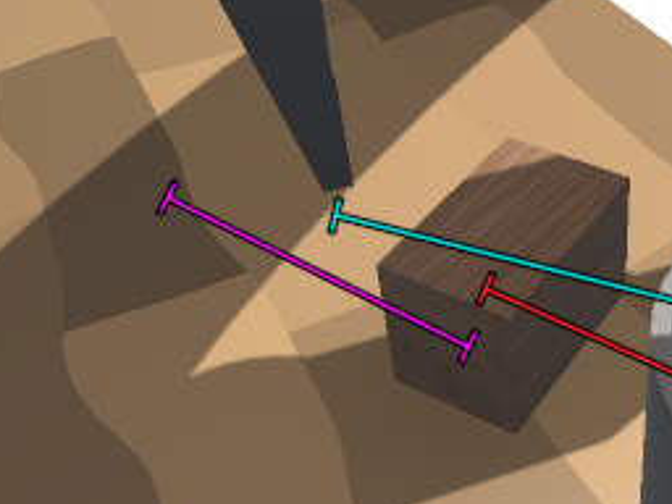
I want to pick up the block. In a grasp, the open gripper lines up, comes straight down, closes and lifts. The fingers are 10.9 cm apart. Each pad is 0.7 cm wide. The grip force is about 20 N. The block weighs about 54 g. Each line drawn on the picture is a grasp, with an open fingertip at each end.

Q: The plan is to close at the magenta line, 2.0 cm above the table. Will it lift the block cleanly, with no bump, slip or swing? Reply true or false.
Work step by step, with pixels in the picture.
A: Open fingertips: (167, 197) and (468, 346)
Way in: a finger hits the block at (471, 279).
Answer: false
